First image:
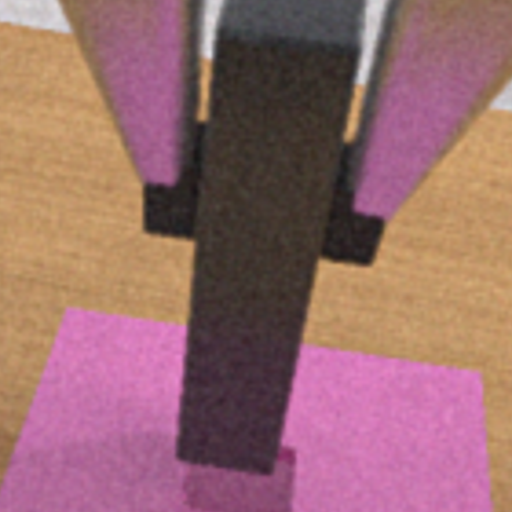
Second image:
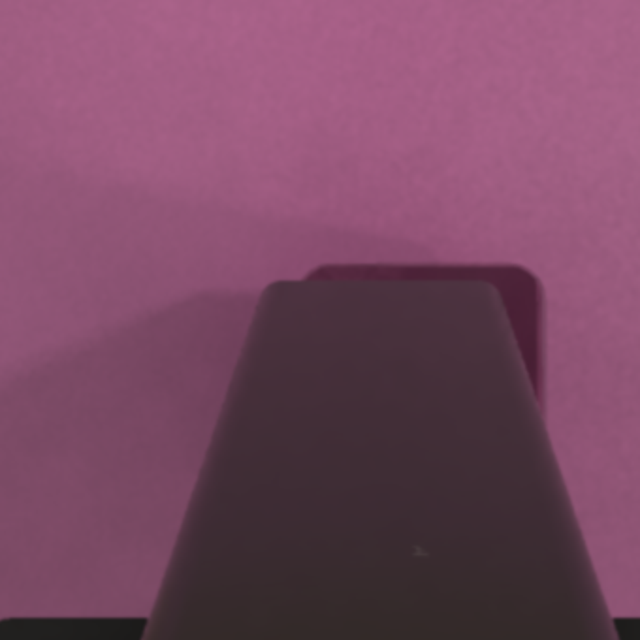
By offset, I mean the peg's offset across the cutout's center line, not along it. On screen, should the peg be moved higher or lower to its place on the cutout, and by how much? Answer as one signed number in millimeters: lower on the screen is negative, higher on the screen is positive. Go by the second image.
-1.9 mm

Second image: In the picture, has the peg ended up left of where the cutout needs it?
Yes

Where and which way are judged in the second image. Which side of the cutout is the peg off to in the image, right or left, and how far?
Left, 4.2 mm

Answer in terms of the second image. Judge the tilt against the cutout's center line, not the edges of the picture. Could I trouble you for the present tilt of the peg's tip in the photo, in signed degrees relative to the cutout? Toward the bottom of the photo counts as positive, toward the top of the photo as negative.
-3°
